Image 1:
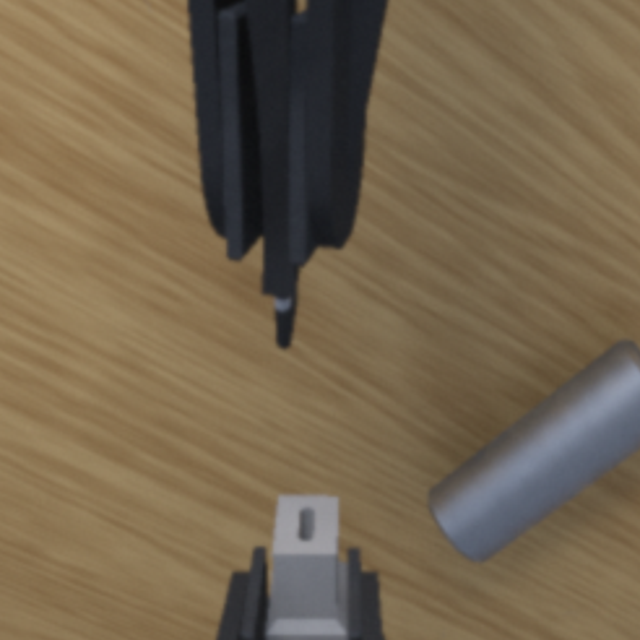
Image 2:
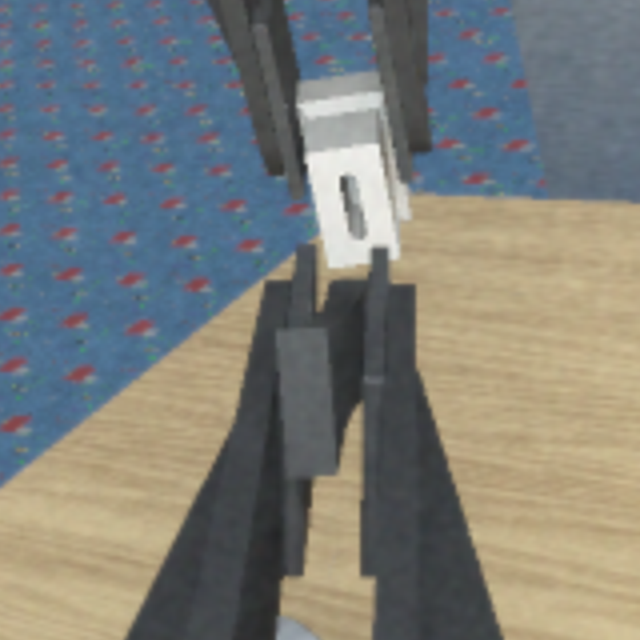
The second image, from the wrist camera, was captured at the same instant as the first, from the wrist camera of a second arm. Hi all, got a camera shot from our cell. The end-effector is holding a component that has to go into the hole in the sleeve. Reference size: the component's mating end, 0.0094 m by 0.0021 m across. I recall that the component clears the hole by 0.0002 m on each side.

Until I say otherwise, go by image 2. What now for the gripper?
Tilt the component's rear end 6° right and 22° farther from the camera, pivoting on its leading end. Twist it 4° counterclockwise, as seen from its rear end. Move the component 1.8 mm left and 0.8 mm farther from the camera. Then push it straight in.
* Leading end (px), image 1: [287, 325]
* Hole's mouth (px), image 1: [306, 524]
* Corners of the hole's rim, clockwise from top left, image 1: [300, 507], [315, 508], [313, 540], [297, 540]
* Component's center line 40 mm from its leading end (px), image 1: [276, 41]
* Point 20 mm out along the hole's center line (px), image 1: [303, 405]
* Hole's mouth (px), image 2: [353, 207]
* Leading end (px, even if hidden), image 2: [364, 323]
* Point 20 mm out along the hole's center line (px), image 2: [350, 279]
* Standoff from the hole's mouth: 32.1 mm
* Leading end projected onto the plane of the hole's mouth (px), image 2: [367, 202]
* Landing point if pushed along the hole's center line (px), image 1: [294, 525]
